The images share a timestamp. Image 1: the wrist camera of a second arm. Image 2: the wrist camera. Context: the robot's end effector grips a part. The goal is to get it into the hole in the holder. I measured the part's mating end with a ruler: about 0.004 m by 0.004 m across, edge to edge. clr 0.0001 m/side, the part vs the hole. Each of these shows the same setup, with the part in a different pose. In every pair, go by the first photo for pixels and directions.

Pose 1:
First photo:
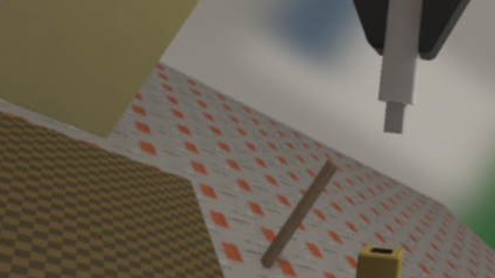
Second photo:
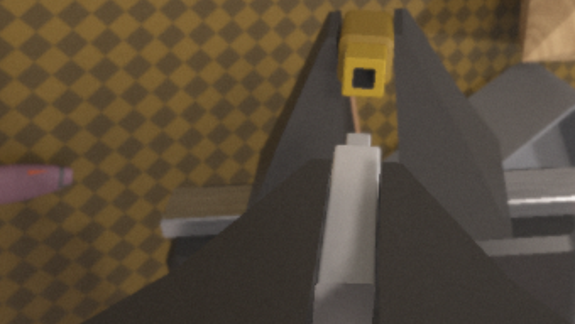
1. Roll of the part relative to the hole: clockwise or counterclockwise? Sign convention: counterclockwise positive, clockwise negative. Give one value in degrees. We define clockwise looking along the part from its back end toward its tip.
0
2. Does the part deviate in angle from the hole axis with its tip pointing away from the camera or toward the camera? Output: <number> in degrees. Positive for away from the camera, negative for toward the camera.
0
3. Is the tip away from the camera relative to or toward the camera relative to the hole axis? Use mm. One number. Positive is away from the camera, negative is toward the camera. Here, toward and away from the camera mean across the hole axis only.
0
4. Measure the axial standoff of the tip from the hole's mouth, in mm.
24

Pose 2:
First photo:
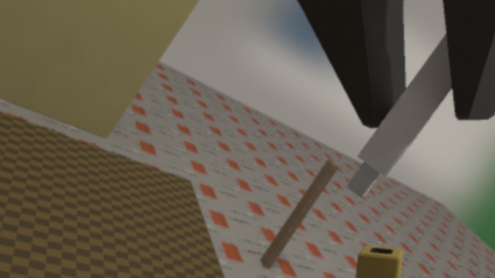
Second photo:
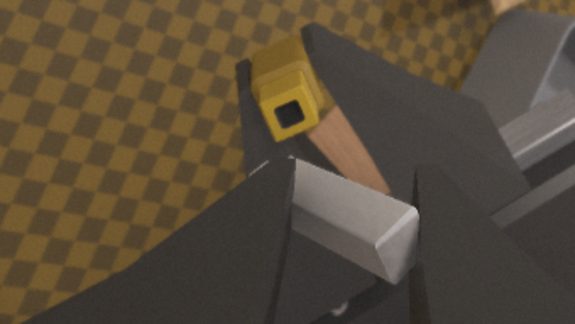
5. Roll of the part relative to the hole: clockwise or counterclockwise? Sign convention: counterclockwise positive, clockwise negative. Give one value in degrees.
2
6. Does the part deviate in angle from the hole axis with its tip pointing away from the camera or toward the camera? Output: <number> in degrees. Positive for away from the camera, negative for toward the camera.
5
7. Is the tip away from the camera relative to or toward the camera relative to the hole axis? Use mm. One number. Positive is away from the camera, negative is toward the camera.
-2
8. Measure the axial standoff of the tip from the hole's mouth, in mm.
12

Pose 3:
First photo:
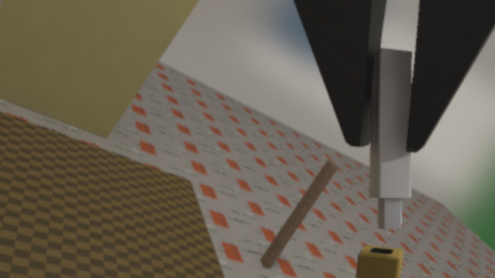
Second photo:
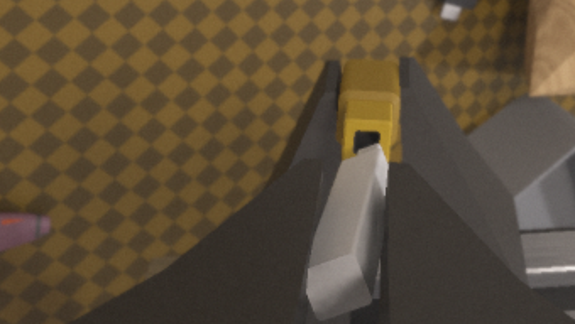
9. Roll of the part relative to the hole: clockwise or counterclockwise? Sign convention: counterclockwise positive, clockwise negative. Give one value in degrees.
26
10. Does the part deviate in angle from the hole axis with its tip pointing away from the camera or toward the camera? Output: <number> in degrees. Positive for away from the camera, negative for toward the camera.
-7
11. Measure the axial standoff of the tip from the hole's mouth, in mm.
5

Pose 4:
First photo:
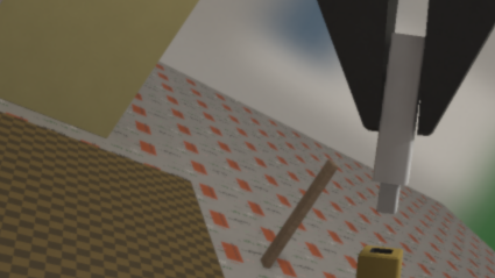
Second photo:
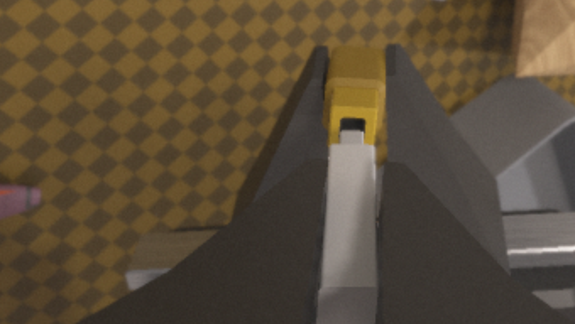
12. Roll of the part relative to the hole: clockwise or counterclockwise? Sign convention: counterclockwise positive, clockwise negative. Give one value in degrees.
1
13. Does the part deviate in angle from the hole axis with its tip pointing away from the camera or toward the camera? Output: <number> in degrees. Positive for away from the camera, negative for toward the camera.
1
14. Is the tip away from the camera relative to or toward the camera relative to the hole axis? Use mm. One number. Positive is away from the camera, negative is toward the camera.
2
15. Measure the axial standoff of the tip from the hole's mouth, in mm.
8
